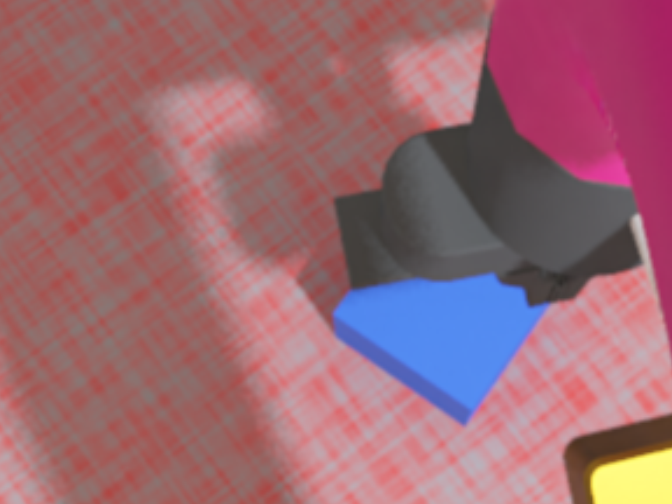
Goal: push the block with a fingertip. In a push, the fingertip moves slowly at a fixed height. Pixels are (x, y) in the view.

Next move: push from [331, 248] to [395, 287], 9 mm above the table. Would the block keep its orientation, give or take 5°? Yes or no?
Yes
